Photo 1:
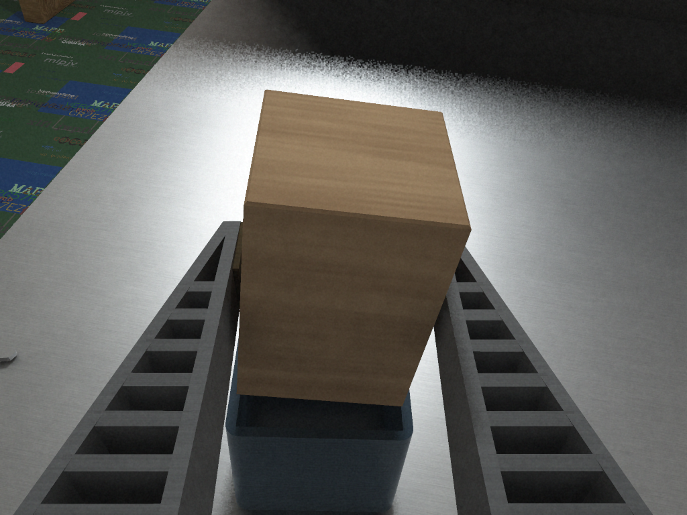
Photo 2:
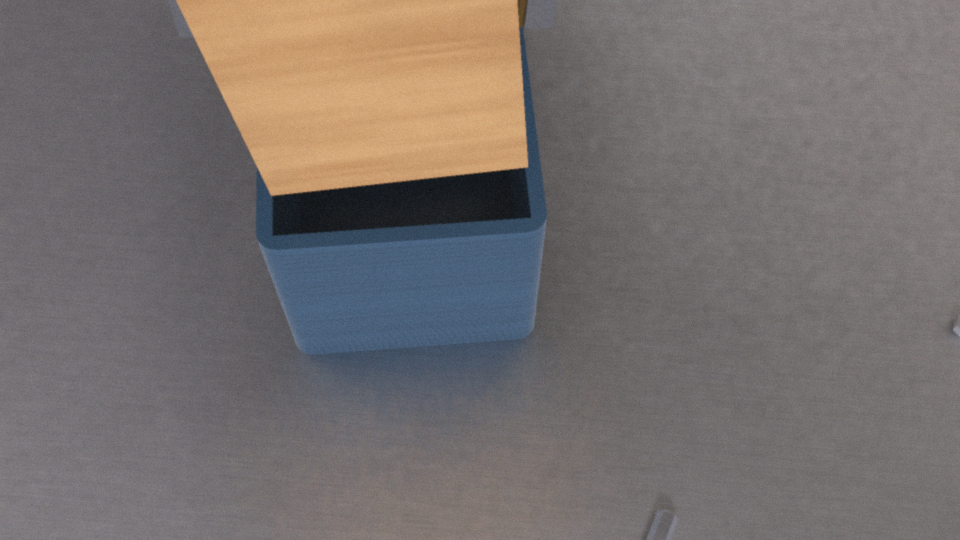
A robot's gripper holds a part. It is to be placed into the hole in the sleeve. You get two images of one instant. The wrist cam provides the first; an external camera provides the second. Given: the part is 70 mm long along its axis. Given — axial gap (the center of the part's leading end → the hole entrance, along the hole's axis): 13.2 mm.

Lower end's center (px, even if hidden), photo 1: (322,336)
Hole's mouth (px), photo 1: (321,360)
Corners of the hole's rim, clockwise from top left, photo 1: (253,300), (392,305), (403,430), (235,426)
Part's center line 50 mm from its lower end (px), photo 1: (345,215)
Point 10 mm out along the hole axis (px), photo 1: (322,341)
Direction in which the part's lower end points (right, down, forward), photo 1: [-0.14, 0.71, 0.68]
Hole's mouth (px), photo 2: (396,120)
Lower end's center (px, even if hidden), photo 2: (393,79)
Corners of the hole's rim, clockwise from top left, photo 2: (274,32), (506,18), (531,217), (272,235)
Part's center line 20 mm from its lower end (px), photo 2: (377,10)
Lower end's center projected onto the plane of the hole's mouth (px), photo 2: (398,119)
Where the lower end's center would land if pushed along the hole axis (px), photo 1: (320,360)

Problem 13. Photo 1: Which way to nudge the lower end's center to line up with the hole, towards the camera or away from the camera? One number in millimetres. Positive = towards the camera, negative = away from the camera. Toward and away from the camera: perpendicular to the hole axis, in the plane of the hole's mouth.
-0.4

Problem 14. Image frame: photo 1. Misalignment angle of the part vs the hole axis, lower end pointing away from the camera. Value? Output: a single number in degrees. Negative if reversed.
0

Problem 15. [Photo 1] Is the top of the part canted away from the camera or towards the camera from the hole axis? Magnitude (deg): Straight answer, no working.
0 deg

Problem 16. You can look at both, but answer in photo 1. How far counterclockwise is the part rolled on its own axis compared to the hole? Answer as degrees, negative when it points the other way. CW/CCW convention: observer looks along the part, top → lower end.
0
